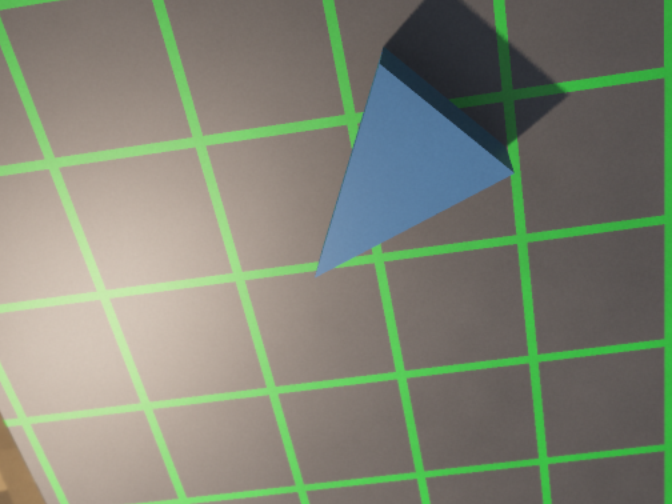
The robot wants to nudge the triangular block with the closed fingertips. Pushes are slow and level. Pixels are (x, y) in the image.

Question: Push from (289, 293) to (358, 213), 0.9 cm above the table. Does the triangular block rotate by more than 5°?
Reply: No
